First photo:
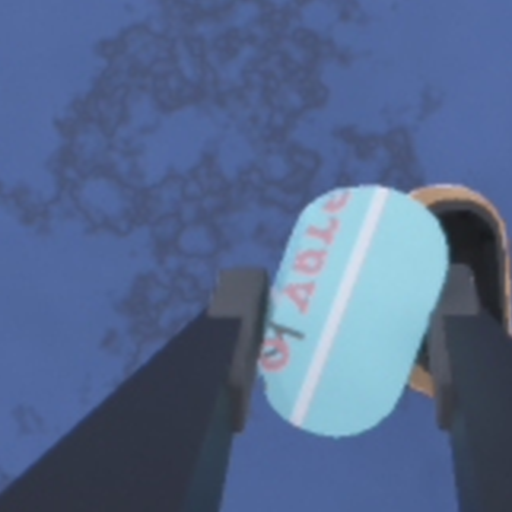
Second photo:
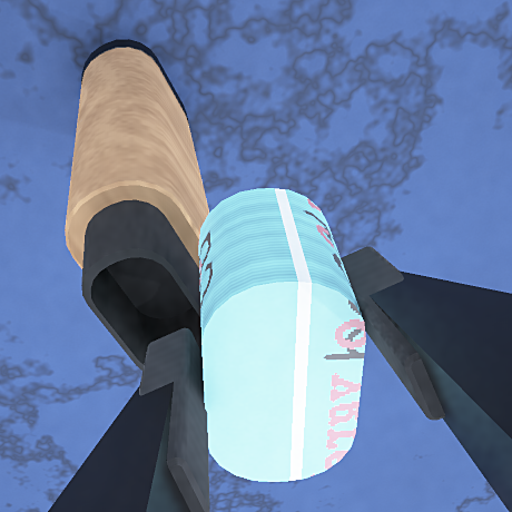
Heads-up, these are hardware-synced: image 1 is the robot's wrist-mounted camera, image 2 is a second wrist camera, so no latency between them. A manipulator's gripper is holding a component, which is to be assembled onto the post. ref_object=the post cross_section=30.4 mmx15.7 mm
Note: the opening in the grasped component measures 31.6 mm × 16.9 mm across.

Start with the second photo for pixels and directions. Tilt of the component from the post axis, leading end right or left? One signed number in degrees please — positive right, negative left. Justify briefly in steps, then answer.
Leading end at (263, 283)
20 mm back along its center line: (278, 371)
If it were straight, that would be at (292, 374)
The difference has a component of 12.9 px left
At about 7.36 px/mm, that's 12.9 / 7.36 = 1.8 mm
Its tail end leans asin(1.8 / 20) = 5° that way, so its leading end points right
=> +5

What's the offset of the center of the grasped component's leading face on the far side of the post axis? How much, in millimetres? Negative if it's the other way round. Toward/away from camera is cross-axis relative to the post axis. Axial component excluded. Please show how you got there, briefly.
Leading end at (263, 283), post at (153, 317)
Gap along the axis ≈ 3.3 mm
Pushed straight on, it lands at (259, 270)
Its miss has a component of 26.2 px to the near side
Scale that way ≈ 4.6 px/mm
Offset = 26.2 / 4.6 = 5.7 mm
=> -5.7

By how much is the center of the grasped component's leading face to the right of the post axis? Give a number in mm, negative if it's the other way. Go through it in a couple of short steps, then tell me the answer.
Leading end at (263, 283), post at (153, 317)
Gap along the axis ≈ 3.3 mm
Pushed straight on, it lands at (259, 270)
Its miss has a component of 113.2 px right
Scale that way ≈ 5.94 px/mm
Offset = 113.2 / 5.94 = 19.1 mm
=> +19.1

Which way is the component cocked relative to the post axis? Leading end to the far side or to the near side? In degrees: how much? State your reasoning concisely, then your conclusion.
Leading end at (263, 283)
20 mm back along its center line: (278, 371)
If it were straight, that would be at (292, 374)
The difference has a component of 5.6 px to the near side
At about 5.19 px/mm, that's 5.6 / 5.19 = 1.1 mm
Its tail end leans asin(1.1 / 20) = 3° that way, so its leading end points to the far side
=> Far side, 3°

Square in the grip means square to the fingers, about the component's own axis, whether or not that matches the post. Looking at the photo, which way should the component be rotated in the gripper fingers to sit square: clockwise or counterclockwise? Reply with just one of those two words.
counterclockwise

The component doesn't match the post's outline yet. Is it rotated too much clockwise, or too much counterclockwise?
It's rotated too much clockwise.

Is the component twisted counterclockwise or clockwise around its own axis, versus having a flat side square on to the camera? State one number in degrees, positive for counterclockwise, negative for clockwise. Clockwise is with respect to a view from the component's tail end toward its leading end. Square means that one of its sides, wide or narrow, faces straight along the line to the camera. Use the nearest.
-9
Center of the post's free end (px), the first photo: (458, 291)
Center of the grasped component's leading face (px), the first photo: (337, 297)
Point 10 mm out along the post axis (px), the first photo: (467, 291)
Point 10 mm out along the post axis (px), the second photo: (156, 360)
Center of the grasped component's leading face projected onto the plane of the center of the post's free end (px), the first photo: (336, 297)
